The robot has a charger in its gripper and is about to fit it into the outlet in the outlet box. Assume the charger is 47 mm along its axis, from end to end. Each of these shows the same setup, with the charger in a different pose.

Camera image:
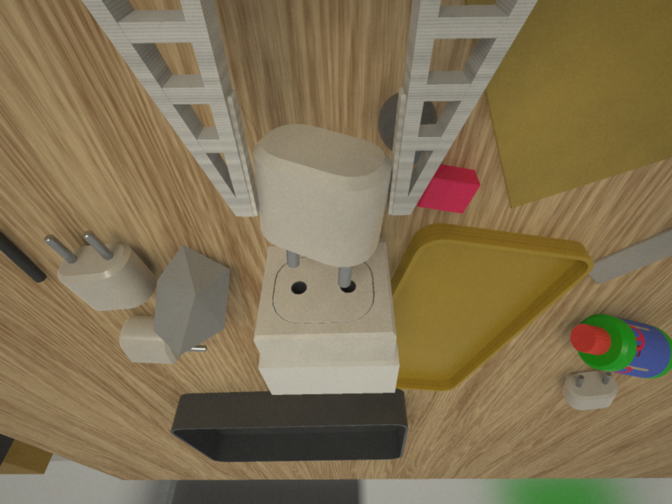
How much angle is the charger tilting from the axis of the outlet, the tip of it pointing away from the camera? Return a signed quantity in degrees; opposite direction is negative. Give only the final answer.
-4.0
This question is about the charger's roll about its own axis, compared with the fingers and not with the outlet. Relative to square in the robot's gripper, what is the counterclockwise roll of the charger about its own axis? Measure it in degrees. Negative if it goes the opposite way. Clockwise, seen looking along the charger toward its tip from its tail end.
-23.7
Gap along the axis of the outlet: 17.3 mm

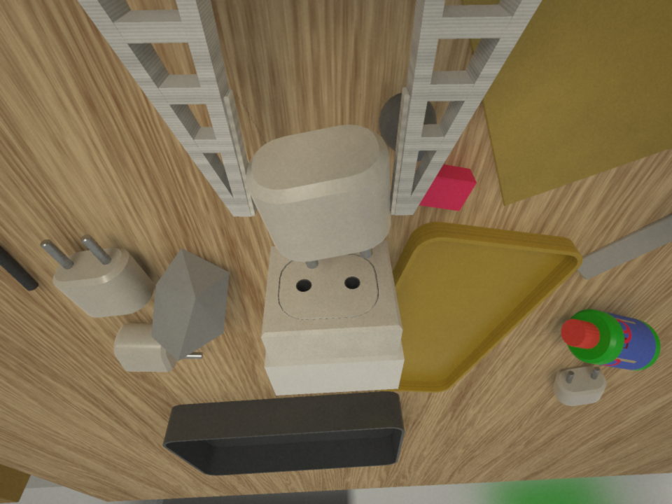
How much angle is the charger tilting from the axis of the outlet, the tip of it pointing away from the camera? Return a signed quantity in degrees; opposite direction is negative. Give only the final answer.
7.5
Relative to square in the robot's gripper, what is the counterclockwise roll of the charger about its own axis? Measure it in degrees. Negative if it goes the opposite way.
7.9
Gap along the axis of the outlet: 18.9 mm

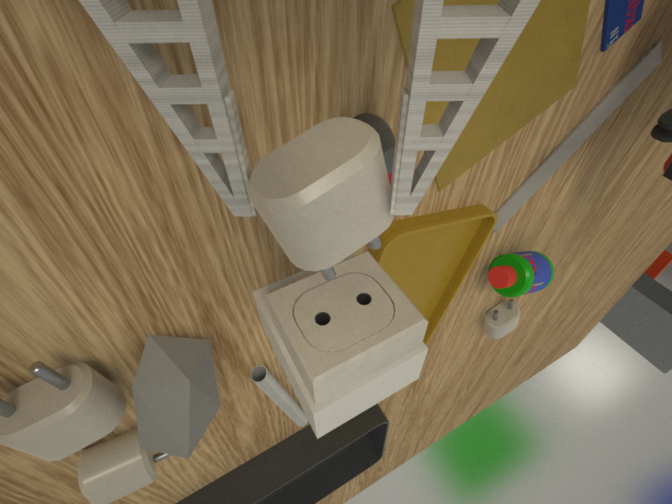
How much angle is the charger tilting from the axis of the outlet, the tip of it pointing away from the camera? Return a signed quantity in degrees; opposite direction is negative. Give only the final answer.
7.9
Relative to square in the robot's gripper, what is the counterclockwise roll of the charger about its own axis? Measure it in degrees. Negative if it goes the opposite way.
31.4
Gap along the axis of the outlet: 28.2 mm

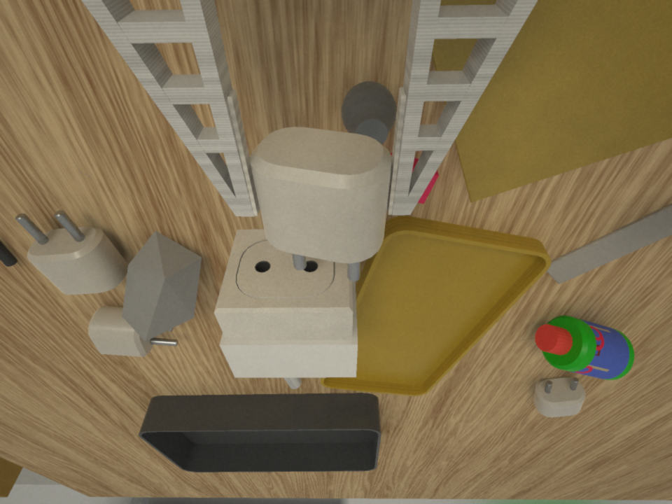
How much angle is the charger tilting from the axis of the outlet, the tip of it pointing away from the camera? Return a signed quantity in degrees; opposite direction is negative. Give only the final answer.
0.0
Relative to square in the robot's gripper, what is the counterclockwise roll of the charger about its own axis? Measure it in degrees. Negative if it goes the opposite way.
-15.2
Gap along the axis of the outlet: 14.9 mm

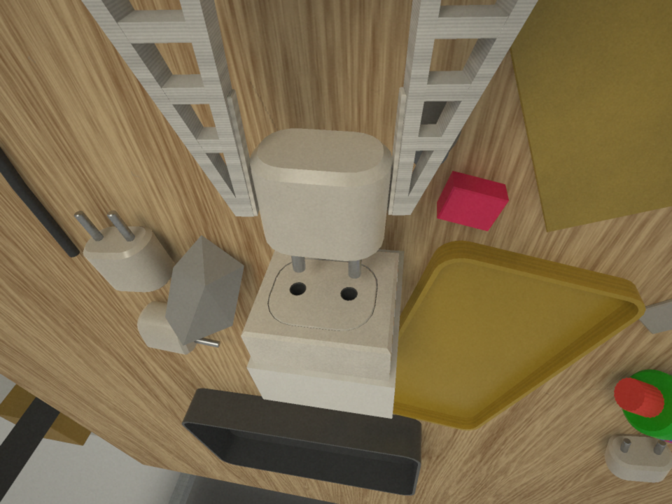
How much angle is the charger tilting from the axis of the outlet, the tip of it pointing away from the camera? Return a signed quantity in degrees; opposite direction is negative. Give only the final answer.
0.6
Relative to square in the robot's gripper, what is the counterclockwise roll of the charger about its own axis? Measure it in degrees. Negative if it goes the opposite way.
-8.2
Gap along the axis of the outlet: 11.2 mm

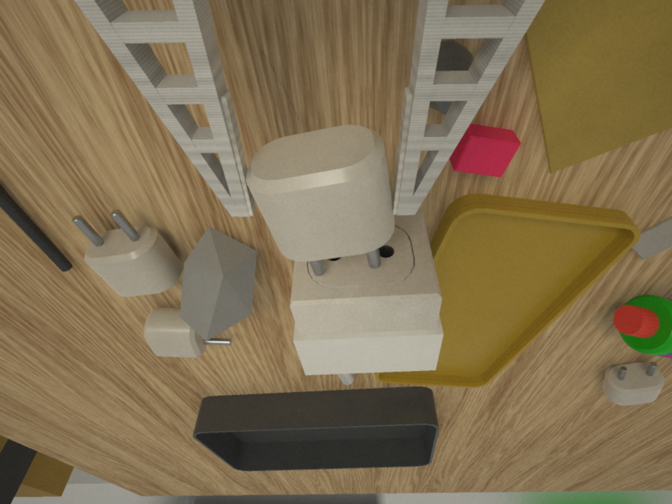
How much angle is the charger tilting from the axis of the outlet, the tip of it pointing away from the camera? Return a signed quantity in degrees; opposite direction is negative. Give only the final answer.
0.8
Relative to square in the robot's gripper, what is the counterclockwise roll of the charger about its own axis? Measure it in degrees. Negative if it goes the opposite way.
0.2
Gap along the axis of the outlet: 4.3 mm

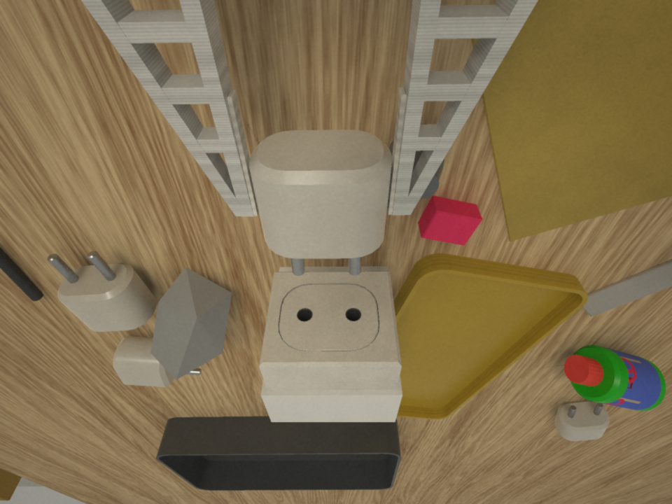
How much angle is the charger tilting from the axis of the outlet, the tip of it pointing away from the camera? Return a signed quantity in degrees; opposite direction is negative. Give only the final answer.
0.0
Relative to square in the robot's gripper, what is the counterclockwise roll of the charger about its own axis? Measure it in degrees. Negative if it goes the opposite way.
0.0
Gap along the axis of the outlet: 25.9 mm

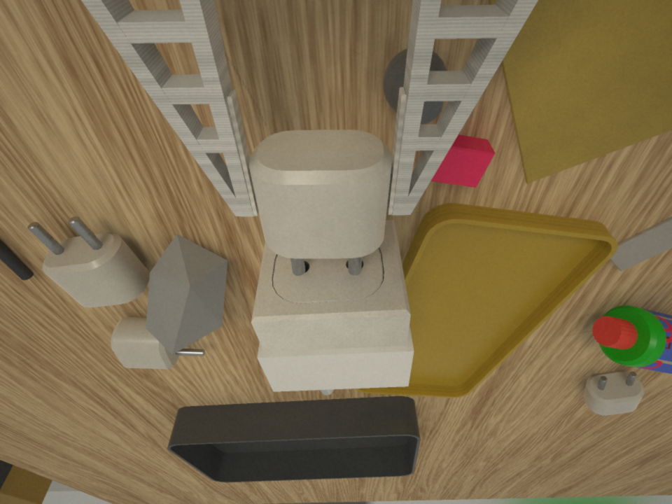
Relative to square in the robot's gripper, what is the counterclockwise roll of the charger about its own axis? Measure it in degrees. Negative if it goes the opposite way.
0.0
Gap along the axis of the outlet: 1.8 mm
